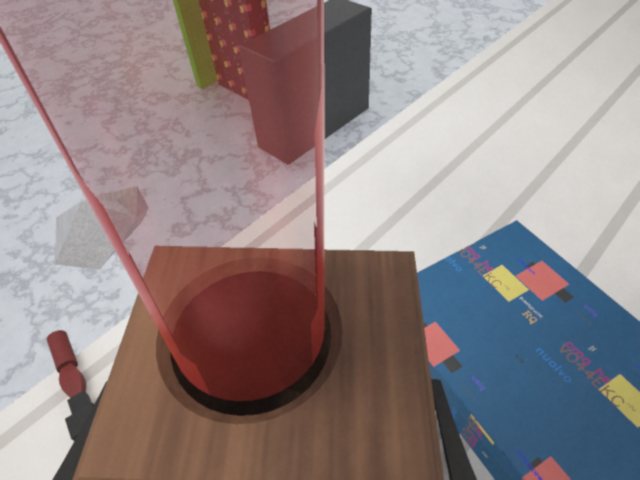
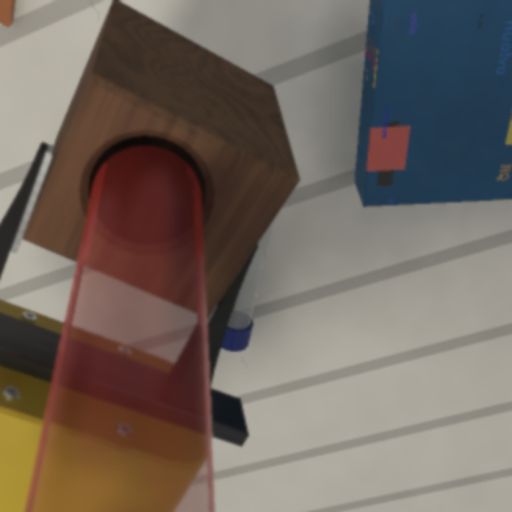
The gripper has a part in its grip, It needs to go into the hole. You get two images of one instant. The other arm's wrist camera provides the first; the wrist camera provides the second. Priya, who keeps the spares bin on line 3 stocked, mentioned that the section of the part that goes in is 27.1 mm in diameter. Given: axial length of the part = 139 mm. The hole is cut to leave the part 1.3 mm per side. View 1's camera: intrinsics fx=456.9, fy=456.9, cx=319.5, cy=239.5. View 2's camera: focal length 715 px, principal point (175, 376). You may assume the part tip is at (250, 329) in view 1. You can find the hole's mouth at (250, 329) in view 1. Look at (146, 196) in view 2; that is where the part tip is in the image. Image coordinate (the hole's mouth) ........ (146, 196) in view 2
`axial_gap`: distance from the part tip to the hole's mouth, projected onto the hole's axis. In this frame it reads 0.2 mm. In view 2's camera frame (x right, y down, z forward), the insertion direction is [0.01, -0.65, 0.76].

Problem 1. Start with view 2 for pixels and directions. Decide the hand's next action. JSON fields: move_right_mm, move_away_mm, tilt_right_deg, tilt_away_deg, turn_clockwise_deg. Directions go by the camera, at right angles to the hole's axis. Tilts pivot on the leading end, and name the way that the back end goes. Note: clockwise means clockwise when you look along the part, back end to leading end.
{"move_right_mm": 0.0, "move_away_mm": 0.0, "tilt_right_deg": 0, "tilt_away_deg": 0, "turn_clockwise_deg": 0}
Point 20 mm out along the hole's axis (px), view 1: (233, 262)
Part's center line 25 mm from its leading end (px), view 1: (227, 240)
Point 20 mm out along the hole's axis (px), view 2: (143, 237)
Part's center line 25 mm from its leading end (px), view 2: (142, 248)
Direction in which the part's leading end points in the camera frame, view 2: [0.01, -0.65, 0.76]
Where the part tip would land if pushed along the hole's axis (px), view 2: (146, 196)
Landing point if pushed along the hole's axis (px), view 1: (250, 329)
